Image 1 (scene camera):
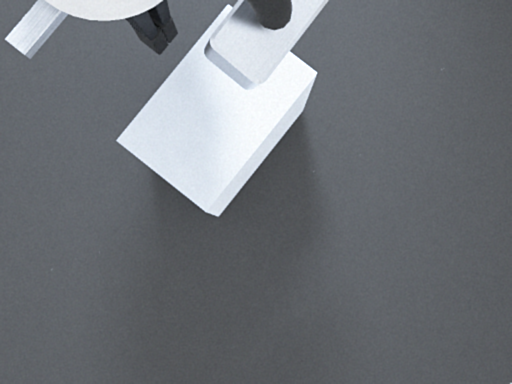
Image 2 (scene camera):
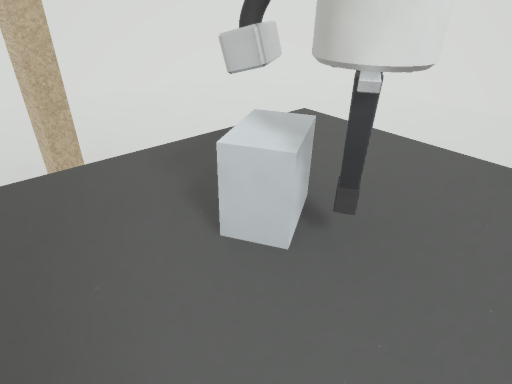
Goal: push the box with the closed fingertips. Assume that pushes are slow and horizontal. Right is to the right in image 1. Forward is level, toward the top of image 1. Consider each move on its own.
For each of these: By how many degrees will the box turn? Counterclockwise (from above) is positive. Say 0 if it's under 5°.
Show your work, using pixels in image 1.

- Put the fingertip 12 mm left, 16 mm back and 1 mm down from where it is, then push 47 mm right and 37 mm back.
Center of mass: [222, 123]
Path: [139, 61] to [216, 122]
The line of the push goes through the center of mass.
That leaves almost no lever to turn it.
Answer: 0

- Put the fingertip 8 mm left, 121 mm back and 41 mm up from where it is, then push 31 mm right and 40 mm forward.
Center of mass: [222, 123]
Path: [124, 235] to [184, 158]
Looking along the push, its line passes 1 mm right of the center of mass.
That leaves almost no lever to turn it.
Answer: 0

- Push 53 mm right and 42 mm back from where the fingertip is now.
Center of mass: [222, 123]
Path: [159, 36] to [245, 103]
Looking along the push, its line passes 19 mm left of the center of mass.
Pushing on the left turns it clockwise.
Answer: -26

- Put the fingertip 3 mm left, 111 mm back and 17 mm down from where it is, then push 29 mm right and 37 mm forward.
Center of mass: [222, 123]
Path: [156, 218] to [203, 160]
The line of the push goes through the center of mass.
That leaves almost no lever to turn it.
Answer: 0

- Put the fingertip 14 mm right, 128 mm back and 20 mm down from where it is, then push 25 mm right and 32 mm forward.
Center of mass: [222, 123]
Path: [184, 245] to [224, 195]
Looking along the push, its line passes 24 mm right of the center of mass.
Pushing on the right turns it counterclockwise.
Answer: 11

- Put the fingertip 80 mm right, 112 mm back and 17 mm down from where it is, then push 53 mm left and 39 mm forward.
Center of mass: [222, 123]
Path: [288, 219] to [204, 157]
Looking along the push, its line passes 21 mm left of the center of mass.
Pushing on the left turns it clockwise.
Answer: -25

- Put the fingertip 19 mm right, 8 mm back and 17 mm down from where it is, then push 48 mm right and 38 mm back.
Center of mass: [222, 123]
Path: [192, 58] to [267, 116]
Looking along the push, its line passes 25 mm left of the center of mass.
Pushing on the left turns it clockwise.
Answer: -41

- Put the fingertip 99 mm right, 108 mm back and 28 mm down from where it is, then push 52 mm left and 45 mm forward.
Center of mass: [222, 123]
Path: [316, 213] to [236, 145]
The line of the push goes through the center of mass.
That leaves almost no lever to turn it.
Answer: 0
